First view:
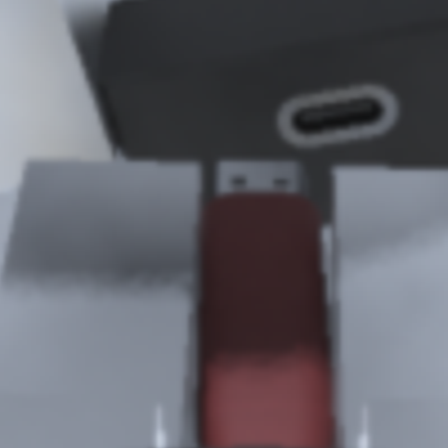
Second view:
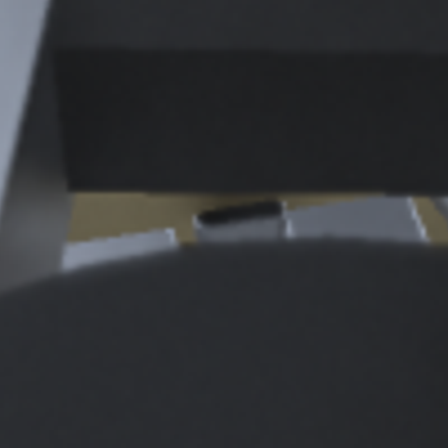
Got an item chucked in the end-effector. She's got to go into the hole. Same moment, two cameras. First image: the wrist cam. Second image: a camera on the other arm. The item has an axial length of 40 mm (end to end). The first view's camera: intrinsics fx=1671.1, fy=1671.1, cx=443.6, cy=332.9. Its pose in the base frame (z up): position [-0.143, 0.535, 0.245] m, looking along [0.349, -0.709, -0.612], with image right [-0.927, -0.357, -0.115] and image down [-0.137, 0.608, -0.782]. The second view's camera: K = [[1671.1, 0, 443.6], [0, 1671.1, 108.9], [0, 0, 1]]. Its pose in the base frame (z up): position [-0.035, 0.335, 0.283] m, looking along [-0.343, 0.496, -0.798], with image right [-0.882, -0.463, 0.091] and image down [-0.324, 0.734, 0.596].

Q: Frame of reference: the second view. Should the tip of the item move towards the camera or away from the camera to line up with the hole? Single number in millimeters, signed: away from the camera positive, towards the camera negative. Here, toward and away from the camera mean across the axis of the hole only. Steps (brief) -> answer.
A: The second view: tip at (239, 212), hole at (320, 143)
The first view: tip at (259, 170), hole at (337, 116)
Let g be the gap along the axis, d the offset away from the second view's camera, and s the offset to the right in the second view
s ≈ -7.2 mm
In the second view it looks 6.4 mm out along the axis: 0.77 g - 0.64 d - 0.02 s = 6.4
In the first view it looks 4.6 mm out along the axis: 0.54 g + 0.84 d - 0.11 s = 4.6
Solving: g = 7.8 mm, d = -0.4 mm
Answer: +0.4
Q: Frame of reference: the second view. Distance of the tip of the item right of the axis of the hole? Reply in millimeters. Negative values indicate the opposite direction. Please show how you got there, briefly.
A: Tip at (239, 212), hole at (320, 143)
Gap along the axis ≈ 7.8 mm
Pushed straight in, it lands at (237, 146)
Its miss has a component of 82.5 px left
Scale that way ≈ 11.41 px/mm
Offset = 82.5 / 11.41 = 7.2 mm
Answer: -7.2
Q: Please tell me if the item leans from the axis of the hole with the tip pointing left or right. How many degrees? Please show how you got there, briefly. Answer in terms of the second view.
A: Tip at (239, 212)
10 mm back along its center line: (244, 287)
If it were straight, that would be at (242, 291)
The difference has a component of 2.5 px right
At about 10.65 px/mm, that's 2.5 / 10.65 = 0.2 mm
Its rear end leans asin(0.2 / 10) = 1° that way, so its tip points left
Answer: 1 deg left
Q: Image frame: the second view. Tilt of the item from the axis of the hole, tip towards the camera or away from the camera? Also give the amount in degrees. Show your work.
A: Tip at (239, 212)
10 mm back along its center line: (244, 287)
If it were straight, that would be at (242, 291)
The difference has a component of 3.5 px away from the camera
At about 7.52 px/mm, that's 3.5 / 7.52 = 0.5 mm
Its rear end leans asin(0.5 / 10) = 3° that way, so its tip points towards the camera
Answer: 3 deg towards
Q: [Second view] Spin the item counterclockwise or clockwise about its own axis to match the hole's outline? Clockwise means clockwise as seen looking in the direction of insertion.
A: counterclockwise
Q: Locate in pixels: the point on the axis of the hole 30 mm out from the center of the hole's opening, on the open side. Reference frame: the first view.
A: (345, 319)
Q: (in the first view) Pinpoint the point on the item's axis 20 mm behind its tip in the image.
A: (263, 318)
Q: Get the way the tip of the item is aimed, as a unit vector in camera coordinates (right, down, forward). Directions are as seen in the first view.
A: [-0.10, -0.67, 0.73]
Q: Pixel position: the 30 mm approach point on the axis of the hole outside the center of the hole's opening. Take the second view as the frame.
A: (318, 373)
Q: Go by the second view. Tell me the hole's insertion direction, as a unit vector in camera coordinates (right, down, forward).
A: [0.05, -0.78, -0.63]
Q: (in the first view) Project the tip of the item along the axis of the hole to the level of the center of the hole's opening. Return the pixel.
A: (260, 123)
